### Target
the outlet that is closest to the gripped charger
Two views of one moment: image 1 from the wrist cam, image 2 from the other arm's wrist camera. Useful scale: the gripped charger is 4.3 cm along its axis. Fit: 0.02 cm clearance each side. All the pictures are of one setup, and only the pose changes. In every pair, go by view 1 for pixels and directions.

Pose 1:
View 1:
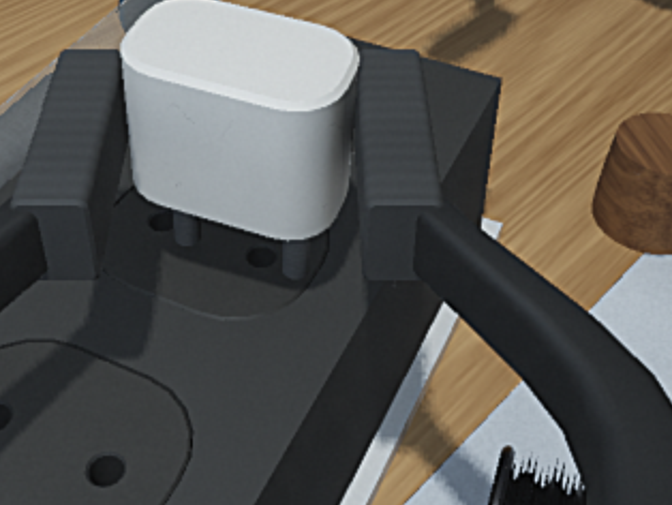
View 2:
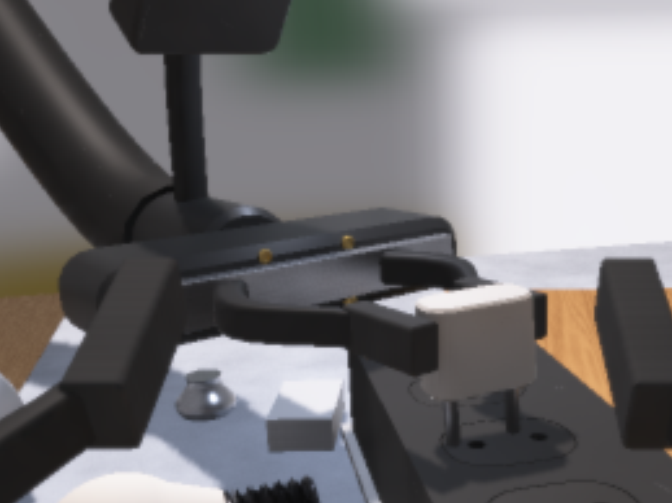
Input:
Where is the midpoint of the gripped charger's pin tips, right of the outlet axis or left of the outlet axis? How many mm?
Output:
4.7 mm right
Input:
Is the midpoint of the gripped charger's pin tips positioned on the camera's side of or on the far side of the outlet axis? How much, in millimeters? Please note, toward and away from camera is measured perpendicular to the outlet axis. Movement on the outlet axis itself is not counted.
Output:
5.2 mm to the camera's side
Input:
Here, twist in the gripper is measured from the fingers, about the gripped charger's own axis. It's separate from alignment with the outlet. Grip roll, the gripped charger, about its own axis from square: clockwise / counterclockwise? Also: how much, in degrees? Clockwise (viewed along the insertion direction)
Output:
19.6 deg clockwise
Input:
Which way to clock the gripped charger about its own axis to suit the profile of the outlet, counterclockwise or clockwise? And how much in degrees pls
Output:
6.5 deg clockwise
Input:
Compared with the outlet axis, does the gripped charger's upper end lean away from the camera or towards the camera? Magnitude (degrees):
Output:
3.1 deg towards
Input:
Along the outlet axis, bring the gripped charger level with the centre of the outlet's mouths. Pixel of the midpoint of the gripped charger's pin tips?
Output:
[241, 257]

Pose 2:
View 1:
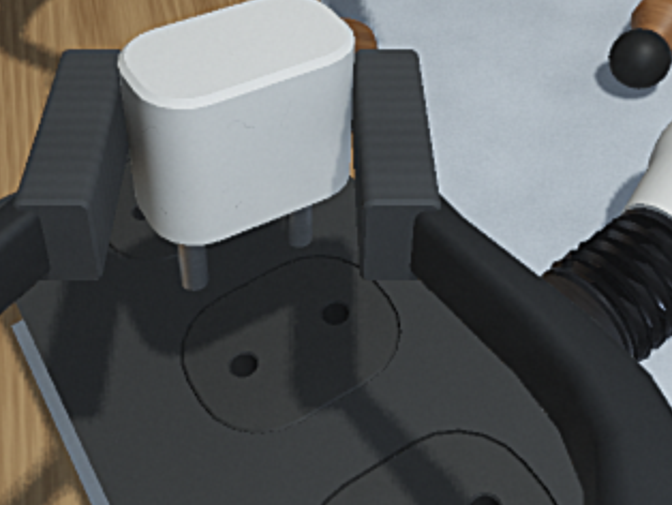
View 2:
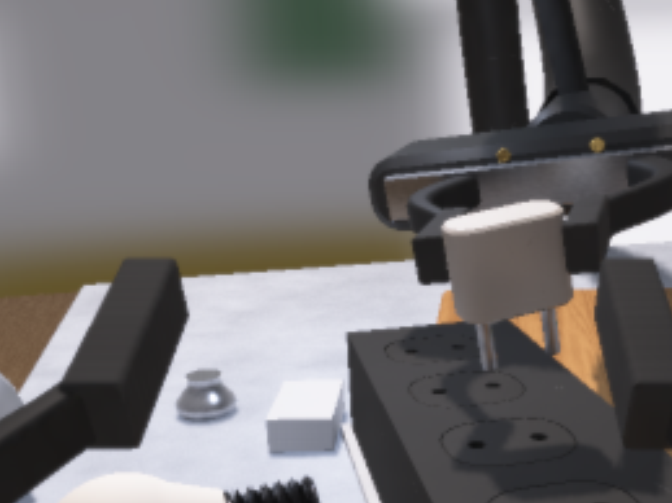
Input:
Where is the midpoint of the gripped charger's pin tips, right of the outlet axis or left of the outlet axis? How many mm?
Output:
4.0 mm left
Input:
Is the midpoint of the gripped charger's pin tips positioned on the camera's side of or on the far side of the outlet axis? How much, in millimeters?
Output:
0.6 mm to the camera's side
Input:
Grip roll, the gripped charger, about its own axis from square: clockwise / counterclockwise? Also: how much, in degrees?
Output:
29.9 deg counterclockwise
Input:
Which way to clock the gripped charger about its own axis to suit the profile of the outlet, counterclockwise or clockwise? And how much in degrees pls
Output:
0.0 deg
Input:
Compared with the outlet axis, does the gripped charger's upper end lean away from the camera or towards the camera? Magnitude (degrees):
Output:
3.9 deg away
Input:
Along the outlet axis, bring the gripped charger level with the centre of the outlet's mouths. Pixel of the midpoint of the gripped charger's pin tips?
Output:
[268, 346]

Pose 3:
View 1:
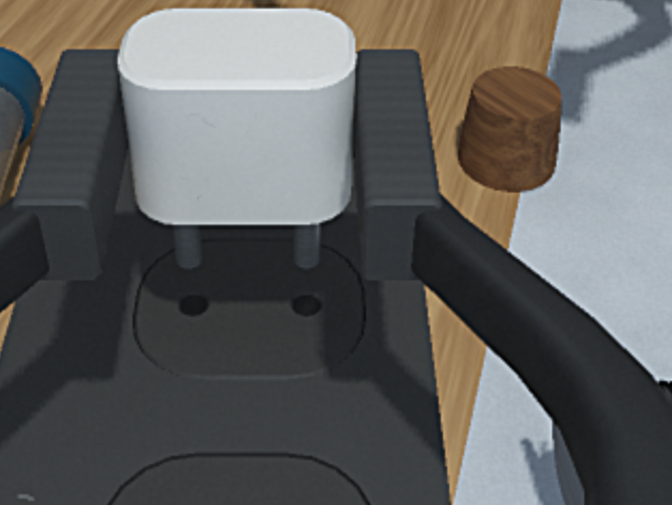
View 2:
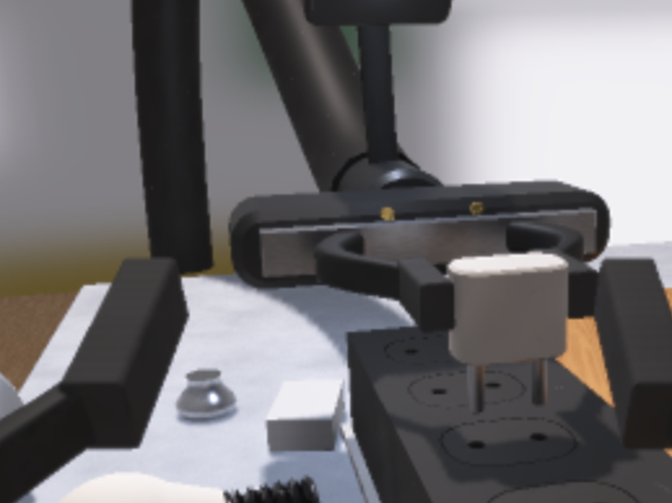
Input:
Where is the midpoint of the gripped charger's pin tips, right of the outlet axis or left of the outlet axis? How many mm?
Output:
0.0 mm
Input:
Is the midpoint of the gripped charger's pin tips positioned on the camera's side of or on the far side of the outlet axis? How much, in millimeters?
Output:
0.0 mm
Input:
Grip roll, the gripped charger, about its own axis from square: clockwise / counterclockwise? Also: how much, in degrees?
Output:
0.0 deg
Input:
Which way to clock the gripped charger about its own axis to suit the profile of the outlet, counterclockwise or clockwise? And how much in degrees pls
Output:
0.0 deg
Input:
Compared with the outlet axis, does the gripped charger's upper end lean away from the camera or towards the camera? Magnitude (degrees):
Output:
0.0 deg
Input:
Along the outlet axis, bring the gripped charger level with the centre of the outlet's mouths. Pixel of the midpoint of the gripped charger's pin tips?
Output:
[250, 303]

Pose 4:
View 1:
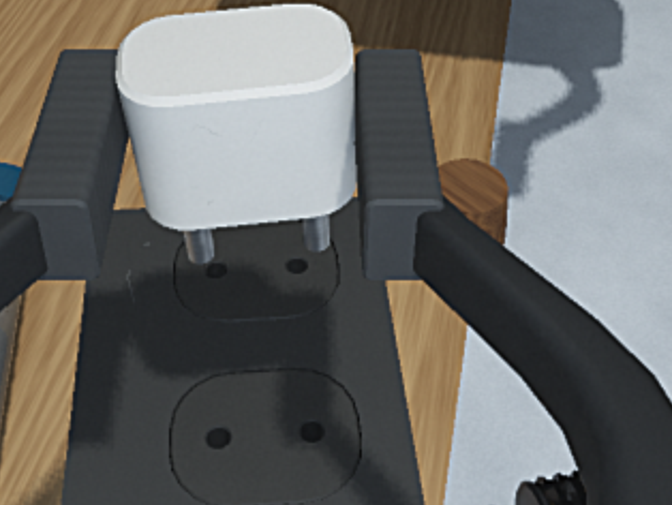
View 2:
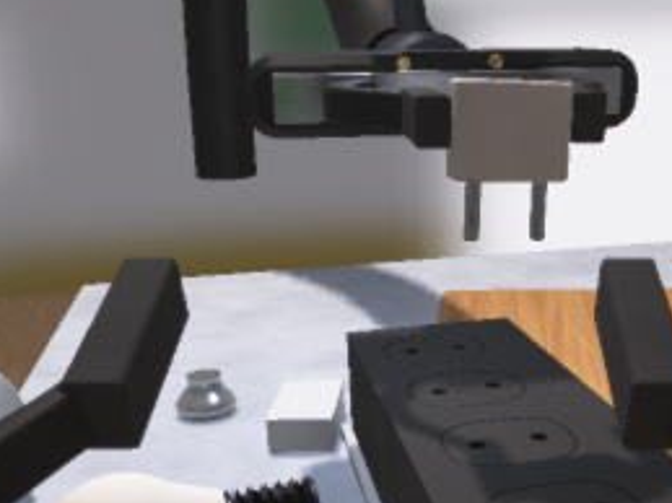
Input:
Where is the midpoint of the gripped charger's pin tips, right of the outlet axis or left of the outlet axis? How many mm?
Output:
0.2 mm right
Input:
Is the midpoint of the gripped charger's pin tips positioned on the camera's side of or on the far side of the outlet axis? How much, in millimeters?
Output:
2.9 mm to the camera's side
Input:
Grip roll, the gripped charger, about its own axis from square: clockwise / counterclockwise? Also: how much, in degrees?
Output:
5.3 deg counterclockwise
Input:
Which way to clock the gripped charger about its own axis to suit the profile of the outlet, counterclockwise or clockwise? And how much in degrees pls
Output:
0.8 deg clockwise
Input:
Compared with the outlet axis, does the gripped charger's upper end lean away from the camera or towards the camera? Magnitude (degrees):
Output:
1.8 deg towards
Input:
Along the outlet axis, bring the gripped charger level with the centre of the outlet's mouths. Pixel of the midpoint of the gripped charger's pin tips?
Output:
[266, 446]
